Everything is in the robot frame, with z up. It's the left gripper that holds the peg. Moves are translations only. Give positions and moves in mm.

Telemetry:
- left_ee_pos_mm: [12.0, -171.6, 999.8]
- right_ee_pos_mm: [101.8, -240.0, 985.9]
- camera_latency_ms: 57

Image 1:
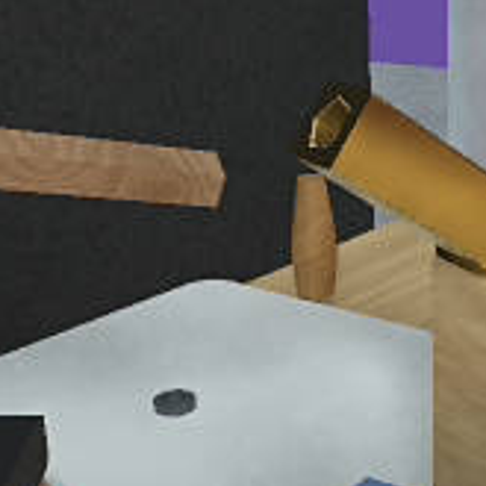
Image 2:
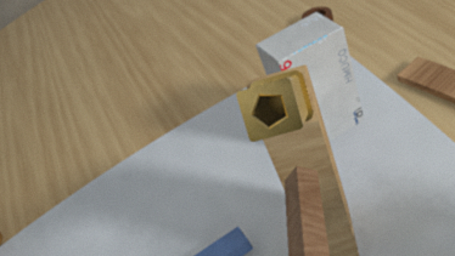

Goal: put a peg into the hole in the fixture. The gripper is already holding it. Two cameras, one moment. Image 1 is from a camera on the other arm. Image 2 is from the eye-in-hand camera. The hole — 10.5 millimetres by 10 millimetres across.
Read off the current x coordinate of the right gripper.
101.8 mm
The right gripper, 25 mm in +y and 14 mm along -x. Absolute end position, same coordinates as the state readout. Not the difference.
[87.8, -215.0, 985.9]
